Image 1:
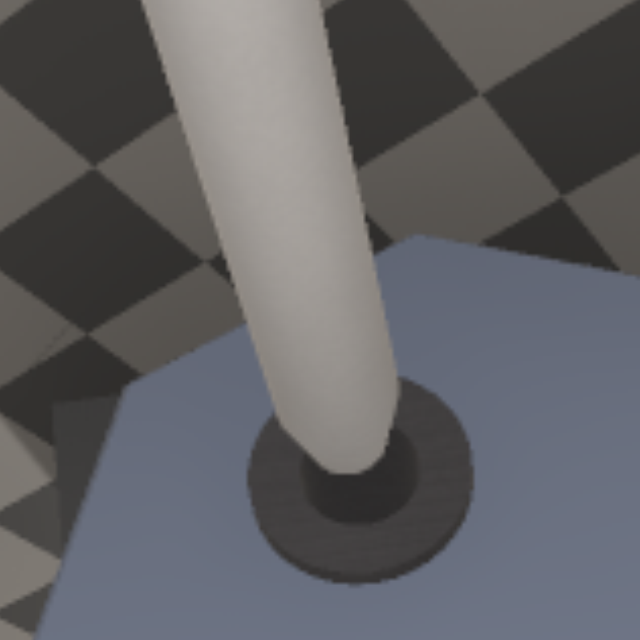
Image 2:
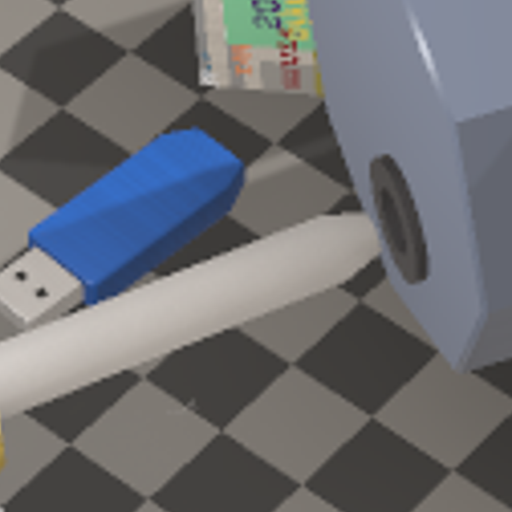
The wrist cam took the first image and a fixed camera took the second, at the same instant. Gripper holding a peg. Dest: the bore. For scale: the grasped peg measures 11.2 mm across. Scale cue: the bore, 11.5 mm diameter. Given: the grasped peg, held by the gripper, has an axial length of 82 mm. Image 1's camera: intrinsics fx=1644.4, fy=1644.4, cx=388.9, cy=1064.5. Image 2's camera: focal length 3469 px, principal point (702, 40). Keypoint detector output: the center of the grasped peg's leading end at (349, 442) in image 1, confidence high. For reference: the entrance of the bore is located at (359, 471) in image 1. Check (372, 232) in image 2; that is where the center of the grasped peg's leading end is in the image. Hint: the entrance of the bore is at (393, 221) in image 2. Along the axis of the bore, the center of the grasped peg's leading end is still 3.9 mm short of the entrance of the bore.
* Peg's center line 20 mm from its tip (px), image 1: (308, 287)
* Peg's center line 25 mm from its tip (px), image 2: (228, 290)
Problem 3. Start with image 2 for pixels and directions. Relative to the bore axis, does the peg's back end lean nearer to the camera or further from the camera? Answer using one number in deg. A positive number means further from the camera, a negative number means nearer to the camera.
-0.5
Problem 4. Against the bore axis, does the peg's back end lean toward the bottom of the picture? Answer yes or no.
Yes
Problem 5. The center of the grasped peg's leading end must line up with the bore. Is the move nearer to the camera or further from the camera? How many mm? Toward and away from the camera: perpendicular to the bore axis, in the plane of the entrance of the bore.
0.1 mm nearer
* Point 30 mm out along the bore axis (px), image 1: (324, 244)
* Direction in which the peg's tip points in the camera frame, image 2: [0.88, -0.35, 0.31]
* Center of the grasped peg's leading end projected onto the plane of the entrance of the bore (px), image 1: (353, 466)
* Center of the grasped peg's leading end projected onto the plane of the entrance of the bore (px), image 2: (394, 225)
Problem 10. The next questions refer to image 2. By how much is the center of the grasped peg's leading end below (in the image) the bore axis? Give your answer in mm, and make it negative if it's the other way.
0.8
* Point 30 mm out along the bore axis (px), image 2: (216, 275)
